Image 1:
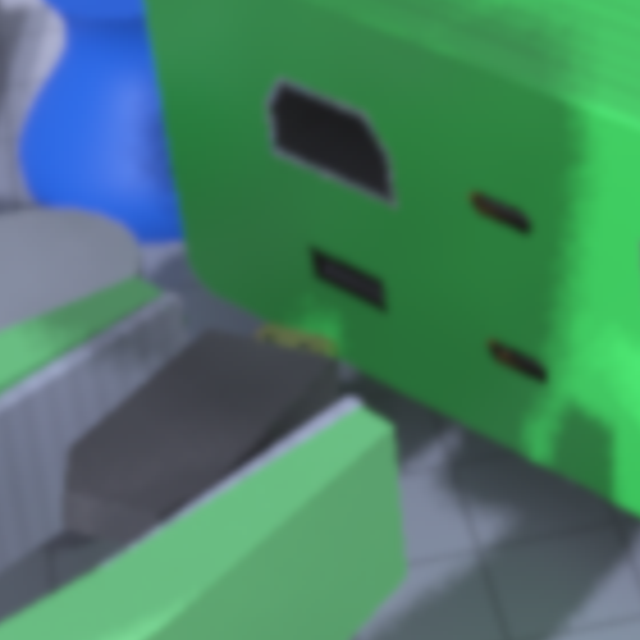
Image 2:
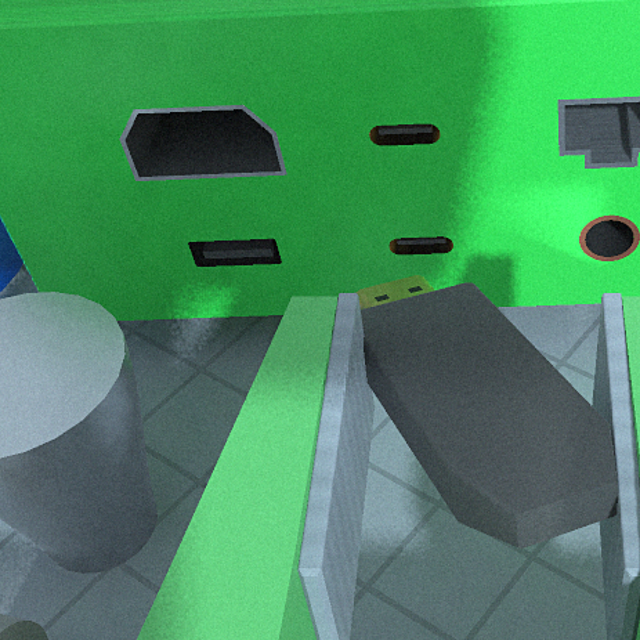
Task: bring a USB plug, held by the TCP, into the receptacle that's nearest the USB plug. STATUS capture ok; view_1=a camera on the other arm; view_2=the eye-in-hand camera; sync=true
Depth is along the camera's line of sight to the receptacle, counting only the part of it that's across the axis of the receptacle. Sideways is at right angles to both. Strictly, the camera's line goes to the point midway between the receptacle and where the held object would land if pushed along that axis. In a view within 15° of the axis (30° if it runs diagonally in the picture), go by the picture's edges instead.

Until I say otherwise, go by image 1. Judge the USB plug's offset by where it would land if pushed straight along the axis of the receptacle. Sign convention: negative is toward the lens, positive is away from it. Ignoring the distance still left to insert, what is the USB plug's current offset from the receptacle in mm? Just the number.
-0.6
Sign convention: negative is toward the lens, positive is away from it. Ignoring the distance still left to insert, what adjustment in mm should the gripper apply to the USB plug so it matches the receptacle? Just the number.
0.6
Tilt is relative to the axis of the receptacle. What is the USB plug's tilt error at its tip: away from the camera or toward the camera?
The tip is off by 29.3° away from the camera.
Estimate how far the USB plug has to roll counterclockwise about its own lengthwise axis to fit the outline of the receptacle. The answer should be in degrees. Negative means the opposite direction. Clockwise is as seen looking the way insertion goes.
2.9
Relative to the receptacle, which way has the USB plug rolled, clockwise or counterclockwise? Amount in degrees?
2.9 degrees clockwise
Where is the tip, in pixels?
[299, 342]
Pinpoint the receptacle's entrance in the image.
[500, 212]
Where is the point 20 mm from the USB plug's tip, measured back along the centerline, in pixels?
[216, 420]
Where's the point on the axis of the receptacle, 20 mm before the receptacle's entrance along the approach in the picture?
[362, 303]
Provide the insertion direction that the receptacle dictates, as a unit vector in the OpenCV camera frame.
[0.72, -0.36, 0.59]
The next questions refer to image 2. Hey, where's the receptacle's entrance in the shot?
[404, 134]
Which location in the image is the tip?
[389, 291]
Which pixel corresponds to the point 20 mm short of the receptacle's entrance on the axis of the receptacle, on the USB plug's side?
[393, 241]
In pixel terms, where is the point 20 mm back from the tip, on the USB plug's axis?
[459, 379]
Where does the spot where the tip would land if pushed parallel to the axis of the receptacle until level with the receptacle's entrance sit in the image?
[406, 130]
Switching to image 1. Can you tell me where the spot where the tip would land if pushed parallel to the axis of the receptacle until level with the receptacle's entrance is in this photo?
[502, 208]
